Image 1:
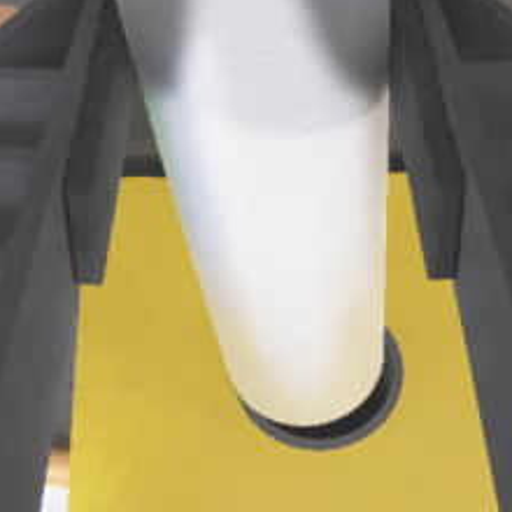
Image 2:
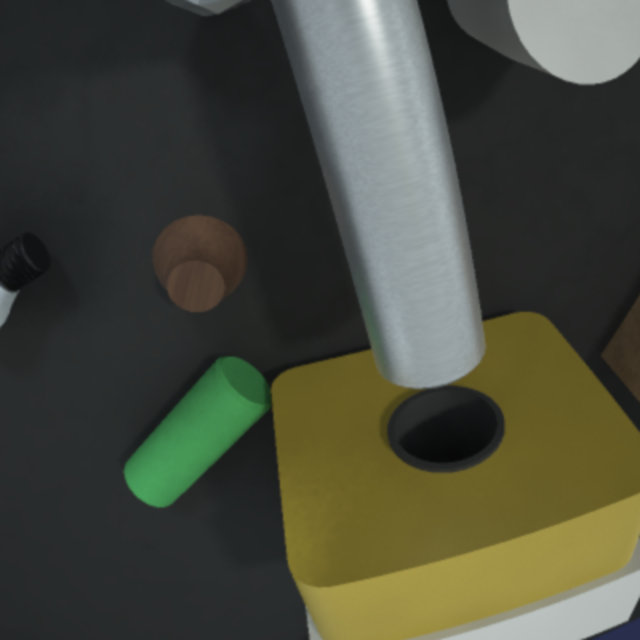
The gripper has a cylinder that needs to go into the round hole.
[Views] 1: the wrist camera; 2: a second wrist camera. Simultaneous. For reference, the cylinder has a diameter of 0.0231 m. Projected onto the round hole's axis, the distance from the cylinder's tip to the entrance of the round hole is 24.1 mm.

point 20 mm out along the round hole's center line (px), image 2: (440, 359)
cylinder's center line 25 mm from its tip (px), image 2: (409, 252)
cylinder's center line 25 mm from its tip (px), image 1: (296, 299)
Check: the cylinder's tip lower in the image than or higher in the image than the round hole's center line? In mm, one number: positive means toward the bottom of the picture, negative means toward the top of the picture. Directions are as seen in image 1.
4.6
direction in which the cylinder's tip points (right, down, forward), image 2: [0.28, 0.86, 0.43]
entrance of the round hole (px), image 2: (445, 424)
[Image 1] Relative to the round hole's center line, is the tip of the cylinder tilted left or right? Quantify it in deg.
4° right
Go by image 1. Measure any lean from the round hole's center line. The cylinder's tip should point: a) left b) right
a
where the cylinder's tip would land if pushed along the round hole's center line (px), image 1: (301, 396)
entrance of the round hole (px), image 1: (319, 371)
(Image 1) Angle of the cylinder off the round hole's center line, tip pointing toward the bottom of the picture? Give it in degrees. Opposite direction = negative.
3
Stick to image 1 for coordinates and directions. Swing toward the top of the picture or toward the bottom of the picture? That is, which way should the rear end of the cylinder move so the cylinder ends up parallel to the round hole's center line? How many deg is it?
3° down
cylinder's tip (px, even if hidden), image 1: (305, 359)
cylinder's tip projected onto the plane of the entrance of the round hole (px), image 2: (439, 440)
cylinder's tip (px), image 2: (431, 359)
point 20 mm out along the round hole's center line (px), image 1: (323, 338)
